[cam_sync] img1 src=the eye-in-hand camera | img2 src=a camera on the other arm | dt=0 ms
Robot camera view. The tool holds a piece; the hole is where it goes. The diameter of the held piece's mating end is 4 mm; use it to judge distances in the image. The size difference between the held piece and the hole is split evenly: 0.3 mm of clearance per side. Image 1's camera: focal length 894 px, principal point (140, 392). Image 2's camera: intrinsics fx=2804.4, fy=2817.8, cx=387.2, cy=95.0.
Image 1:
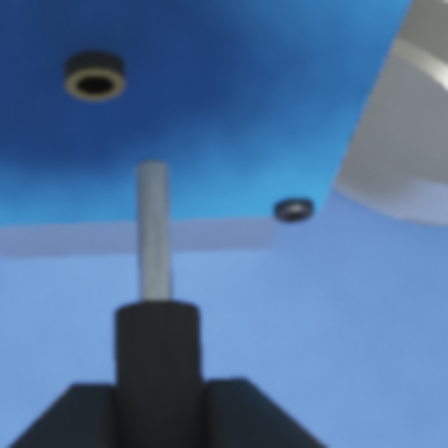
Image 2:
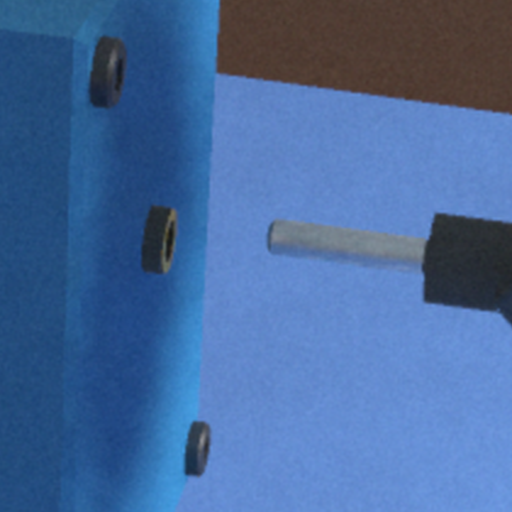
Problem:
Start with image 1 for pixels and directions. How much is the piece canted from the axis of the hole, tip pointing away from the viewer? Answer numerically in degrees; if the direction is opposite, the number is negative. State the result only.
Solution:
0

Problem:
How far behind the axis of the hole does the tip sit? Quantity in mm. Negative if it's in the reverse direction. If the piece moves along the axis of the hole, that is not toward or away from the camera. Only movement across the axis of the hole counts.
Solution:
1

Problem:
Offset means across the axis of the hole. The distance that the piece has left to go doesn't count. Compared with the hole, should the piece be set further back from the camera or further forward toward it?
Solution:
Further forward
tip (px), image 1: (151, 164)
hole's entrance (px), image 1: (95, 85)
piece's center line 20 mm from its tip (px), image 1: (157, 329)
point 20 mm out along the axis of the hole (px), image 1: (98, 245)
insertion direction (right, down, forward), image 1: [-0.03, -0.98, 0.19]
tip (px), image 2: (268, 235)
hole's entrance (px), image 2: (169, 241)
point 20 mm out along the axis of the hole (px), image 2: (351, 265)
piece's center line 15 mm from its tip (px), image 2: (403, 253)
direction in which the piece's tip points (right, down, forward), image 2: [-0.99, -0.13, 0.11]
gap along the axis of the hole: 10 mm
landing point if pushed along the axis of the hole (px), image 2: (181, 224)
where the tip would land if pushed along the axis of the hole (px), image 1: (149, 87)
